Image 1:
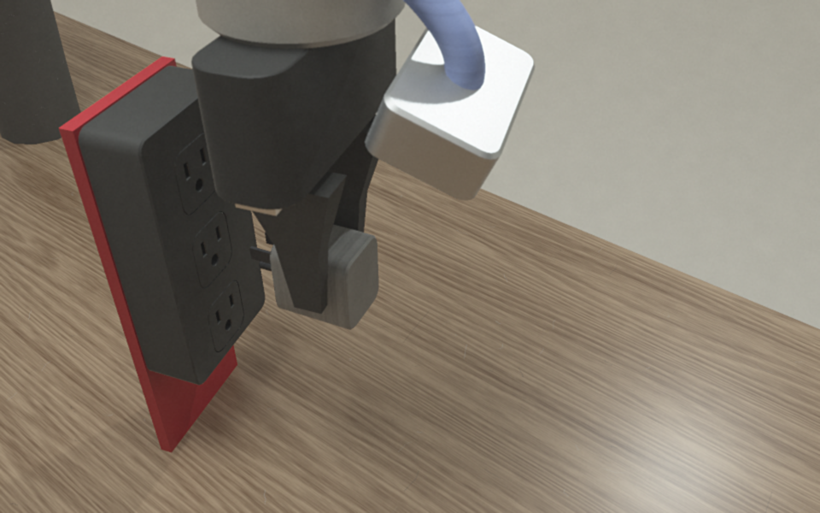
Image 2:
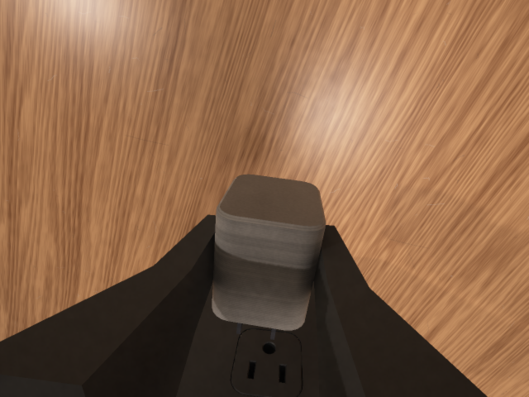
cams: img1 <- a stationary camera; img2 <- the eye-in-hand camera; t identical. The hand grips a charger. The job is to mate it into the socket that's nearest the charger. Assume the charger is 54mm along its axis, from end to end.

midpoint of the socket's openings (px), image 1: [213, 249]
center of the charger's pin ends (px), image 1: [259, 253]
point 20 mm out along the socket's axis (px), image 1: [250, 259]
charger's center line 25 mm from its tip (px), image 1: [306, 266]
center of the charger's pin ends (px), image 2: [257, 320]
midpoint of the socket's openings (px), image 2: [268, 359]
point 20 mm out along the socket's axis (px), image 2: [271, 324]
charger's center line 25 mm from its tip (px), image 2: [264, 268]
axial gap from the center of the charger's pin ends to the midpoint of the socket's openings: 0.0217 m
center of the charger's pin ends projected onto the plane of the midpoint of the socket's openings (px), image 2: [255, 357]
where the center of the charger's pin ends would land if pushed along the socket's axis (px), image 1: [219, 243]

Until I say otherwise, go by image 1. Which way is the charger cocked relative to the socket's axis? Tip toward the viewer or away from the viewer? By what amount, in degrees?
2° away

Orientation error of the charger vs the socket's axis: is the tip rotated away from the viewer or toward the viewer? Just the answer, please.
away

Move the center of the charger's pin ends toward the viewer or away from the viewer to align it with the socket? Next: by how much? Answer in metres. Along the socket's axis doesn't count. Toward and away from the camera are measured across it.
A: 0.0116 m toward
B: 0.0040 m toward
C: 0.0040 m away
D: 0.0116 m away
B

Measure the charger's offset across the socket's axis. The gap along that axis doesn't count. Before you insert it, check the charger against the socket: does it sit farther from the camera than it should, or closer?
Farther

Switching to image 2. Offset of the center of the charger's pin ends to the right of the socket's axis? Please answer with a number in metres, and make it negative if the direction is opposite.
-0.0053

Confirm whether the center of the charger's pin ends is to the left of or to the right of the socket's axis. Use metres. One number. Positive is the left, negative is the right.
0.0053
